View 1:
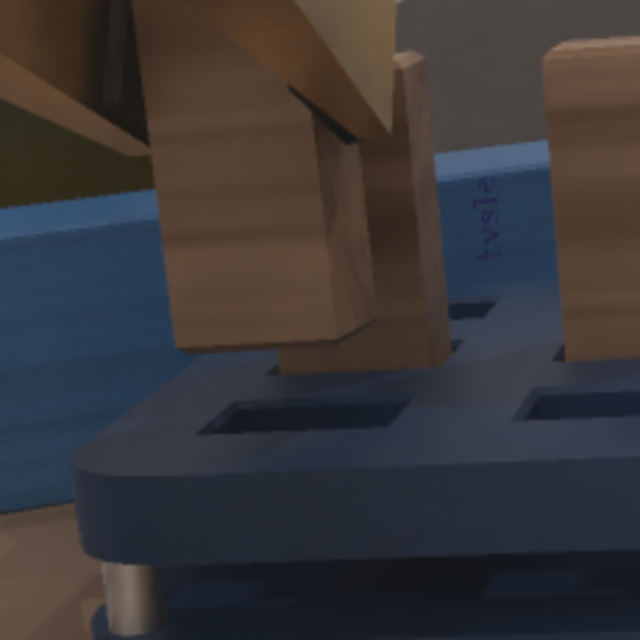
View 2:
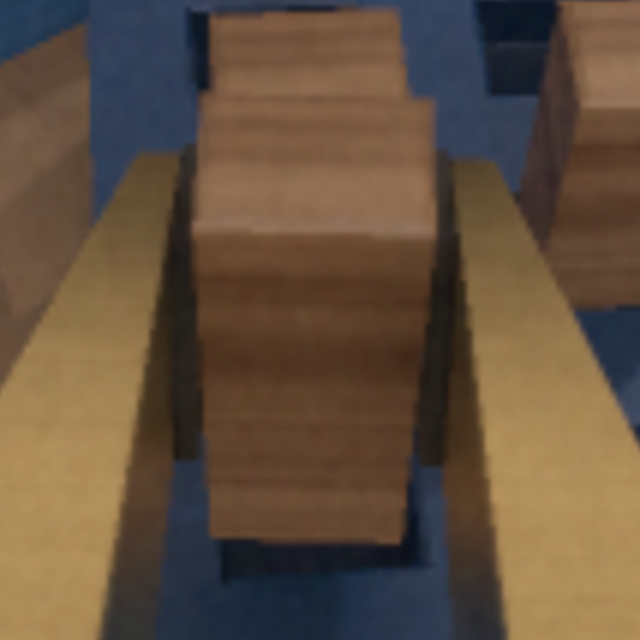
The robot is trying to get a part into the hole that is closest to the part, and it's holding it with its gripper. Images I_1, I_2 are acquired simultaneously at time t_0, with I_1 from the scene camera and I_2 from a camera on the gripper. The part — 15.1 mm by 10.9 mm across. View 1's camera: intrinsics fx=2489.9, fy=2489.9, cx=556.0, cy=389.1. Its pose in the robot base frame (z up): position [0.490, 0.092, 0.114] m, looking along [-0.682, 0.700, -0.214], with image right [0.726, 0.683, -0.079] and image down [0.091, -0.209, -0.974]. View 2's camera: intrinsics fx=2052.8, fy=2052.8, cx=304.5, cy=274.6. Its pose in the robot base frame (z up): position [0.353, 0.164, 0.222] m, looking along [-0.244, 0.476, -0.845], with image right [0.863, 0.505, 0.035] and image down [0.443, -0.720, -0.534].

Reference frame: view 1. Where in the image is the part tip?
[279, 340]
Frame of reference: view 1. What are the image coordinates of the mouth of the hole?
[308, 413]
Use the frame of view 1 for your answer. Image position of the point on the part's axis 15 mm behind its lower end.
[259, 173]
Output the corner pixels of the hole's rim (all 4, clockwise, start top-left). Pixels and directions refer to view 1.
[202, 433], [239, 402], [410, 394], [382, 425]
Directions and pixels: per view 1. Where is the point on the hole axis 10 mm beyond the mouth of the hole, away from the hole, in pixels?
[297, 304]
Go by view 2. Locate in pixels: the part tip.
[307, 484]
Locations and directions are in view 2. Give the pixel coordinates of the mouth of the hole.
[320, 502]
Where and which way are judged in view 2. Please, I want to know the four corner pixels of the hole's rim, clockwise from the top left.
[220, 444], [408, 433], [424, 562], [228, 574]
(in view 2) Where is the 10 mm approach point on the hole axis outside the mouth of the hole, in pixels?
[325, 447]
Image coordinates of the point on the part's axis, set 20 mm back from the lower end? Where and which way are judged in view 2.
[310, 355]
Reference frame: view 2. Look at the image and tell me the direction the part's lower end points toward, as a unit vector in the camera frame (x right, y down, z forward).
[-0.01, 0.56, 0.83]
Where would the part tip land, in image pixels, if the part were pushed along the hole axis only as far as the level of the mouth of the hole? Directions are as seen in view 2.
[304, 522]
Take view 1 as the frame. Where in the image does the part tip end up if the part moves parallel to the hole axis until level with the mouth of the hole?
[287, 418]
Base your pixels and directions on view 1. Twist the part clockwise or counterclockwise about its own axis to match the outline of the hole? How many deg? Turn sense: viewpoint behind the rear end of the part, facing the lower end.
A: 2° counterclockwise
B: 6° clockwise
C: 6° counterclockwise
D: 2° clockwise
C
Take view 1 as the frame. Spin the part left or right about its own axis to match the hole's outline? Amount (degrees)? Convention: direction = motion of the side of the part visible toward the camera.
6° right
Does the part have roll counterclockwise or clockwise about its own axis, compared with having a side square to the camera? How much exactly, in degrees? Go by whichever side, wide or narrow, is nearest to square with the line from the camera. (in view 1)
22° clockwise
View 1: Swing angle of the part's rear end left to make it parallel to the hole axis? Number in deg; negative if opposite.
-1
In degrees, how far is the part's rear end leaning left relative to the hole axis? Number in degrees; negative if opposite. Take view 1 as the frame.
1
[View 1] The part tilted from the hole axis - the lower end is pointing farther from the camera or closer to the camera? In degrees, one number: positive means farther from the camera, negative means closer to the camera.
-2
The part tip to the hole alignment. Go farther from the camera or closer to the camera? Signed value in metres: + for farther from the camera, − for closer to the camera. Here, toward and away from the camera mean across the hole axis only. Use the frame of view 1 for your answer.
0.0013
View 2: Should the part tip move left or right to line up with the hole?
right
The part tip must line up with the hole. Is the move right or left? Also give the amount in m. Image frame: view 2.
0.0012 m right
